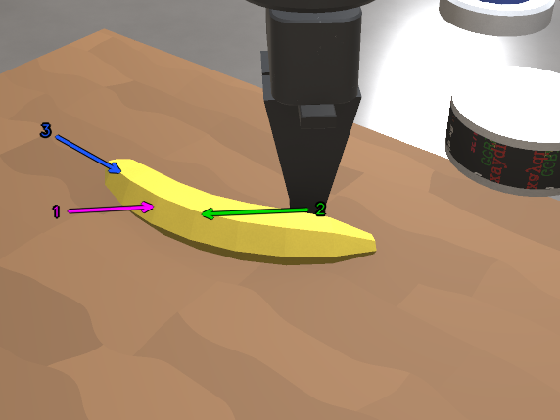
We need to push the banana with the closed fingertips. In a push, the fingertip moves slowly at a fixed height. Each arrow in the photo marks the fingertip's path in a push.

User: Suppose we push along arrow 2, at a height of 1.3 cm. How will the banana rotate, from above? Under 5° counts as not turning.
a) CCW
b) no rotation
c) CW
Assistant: c
